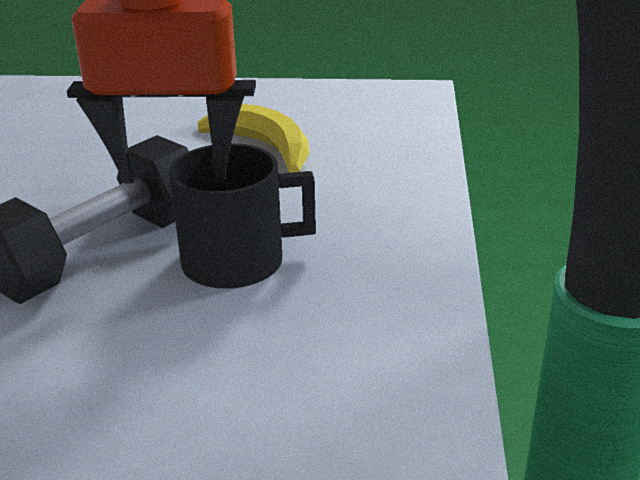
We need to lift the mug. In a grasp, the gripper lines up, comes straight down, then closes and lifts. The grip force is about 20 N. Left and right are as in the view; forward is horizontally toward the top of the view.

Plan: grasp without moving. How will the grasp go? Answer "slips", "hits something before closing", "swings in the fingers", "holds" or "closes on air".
holds
